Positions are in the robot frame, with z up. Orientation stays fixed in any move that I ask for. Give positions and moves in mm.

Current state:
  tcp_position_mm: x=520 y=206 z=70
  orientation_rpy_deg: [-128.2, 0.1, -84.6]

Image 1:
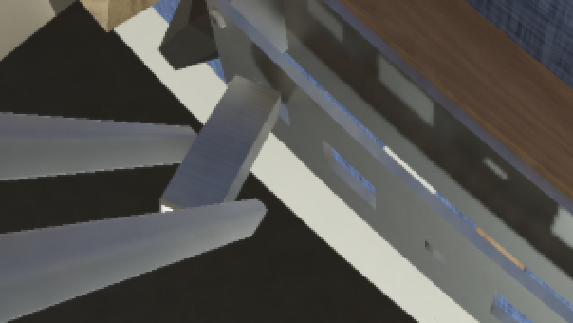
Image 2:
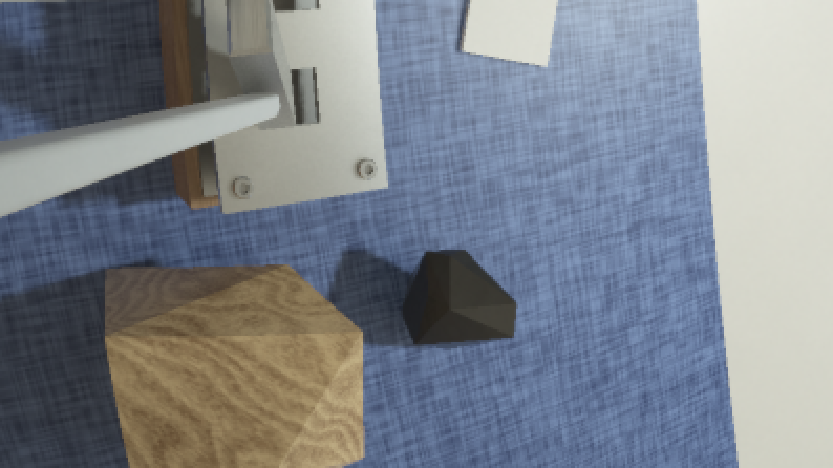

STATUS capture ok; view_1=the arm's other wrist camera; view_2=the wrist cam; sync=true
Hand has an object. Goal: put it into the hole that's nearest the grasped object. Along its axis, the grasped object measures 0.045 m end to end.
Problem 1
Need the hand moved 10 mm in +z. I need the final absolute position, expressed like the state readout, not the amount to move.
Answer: x=520 y=206 z=80
